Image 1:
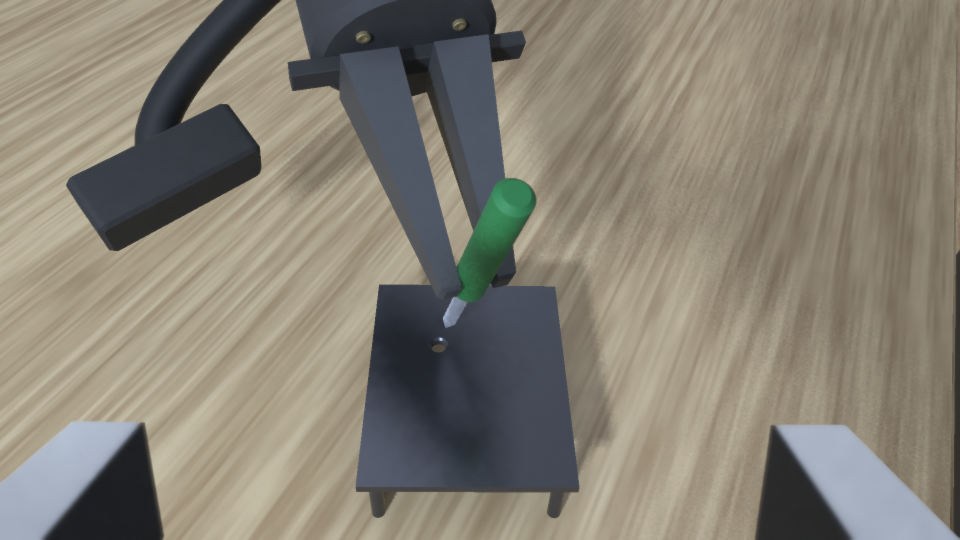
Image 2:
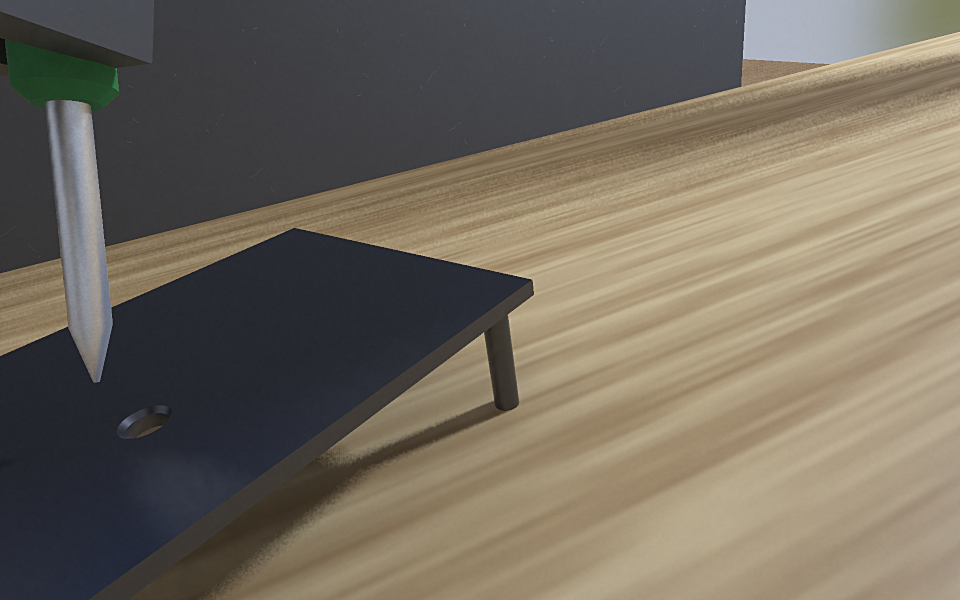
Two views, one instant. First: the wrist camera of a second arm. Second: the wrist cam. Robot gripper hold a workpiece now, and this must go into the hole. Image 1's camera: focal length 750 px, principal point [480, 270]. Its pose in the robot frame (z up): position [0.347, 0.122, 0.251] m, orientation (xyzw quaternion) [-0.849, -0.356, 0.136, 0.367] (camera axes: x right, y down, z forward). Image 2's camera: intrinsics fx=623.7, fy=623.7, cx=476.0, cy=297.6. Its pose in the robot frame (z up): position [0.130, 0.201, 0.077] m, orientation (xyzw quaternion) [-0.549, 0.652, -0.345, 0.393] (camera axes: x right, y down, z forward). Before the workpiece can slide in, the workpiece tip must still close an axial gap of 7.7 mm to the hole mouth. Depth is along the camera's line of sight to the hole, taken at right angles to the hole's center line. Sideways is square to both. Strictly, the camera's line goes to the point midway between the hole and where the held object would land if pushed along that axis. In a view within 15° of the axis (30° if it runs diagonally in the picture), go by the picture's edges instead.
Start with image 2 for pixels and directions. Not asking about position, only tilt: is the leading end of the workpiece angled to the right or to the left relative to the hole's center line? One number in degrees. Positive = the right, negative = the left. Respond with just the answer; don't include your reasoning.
-17

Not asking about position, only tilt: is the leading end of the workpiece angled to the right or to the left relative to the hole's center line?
Left

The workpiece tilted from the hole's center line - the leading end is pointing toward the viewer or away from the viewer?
Toward
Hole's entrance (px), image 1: [438, 344]
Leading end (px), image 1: [446, 326]
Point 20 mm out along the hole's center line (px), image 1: [438, 309]
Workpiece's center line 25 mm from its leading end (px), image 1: [459, 302]
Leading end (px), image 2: [96, 381]
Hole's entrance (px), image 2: [144, 421]
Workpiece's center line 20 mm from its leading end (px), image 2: [81, 238]
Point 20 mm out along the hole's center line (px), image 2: [87, 299]
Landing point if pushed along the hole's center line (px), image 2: [118, 425]
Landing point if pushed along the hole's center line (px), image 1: [446, 339]
